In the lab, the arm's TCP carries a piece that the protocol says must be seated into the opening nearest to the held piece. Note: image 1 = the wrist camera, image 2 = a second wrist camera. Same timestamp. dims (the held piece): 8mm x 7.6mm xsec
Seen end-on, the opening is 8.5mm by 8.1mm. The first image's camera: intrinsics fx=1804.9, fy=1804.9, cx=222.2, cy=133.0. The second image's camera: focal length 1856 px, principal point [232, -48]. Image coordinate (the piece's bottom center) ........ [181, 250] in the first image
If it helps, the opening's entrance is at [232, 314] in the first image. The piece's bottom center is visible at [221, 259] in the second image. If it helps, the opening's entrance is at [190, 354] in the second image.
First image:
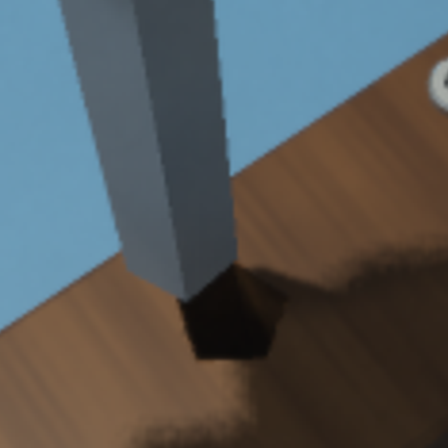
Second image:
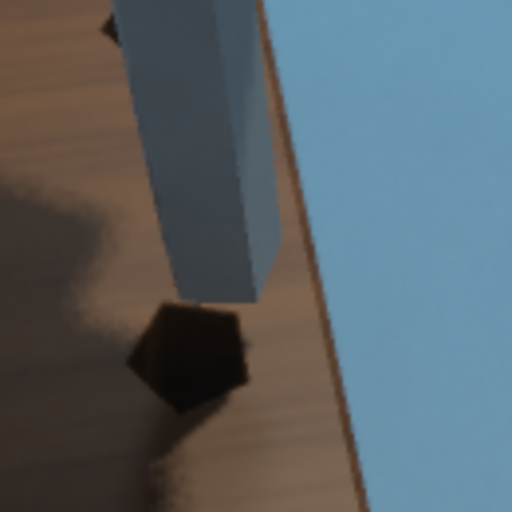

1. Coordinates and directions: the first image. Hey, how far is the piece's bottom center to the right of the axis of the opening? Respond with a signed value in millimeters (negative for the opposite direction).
-2
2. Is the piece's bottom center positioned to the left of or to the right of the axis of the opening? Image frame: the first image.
left
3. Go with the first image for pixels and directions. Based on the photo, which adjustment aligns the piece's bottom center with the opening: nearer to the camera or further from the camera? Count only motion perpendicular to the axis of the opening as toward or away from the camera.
nearer
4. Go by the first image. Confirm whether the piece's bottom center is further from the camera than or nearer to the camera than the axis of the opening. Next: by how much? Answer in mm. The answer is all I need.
further, 2 mm
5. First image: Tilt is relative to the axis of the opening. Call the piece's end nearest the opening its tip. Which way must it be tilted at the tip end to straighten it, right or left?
right
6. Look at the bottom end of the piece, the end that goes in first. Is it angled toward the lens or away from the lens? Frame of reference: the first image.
away
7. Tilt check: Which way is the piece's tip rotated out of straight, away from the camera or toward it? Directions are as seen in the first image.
The tip is rotated 4° away from the camera.
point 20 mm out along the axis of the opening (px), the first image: [204, 195]
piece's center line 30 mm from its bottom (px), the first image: [148, 56]
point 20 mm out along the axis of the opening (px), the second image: [186, 203]
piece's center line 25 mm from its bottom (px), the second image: [185, 42]
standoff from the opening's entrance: 10 mm
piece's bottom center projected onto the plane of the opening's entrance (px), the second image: [221, 327]
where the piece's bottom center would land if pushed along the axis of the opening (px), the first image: [195, 303]
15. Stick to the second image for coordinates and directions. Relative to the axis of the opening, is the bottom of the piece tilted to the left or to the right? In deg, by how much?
right, 5 deg
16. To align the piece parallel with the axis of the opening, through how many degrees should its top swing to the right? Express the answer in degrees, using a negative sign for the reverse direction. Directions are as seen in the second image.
5
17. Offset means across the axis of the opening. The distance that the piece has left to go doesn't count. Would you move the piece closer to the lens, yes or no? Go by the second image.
Yes
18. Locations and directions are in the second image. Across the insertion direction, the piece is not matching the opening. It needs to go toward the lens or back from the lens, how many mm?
Toward the lens, 2 mm.
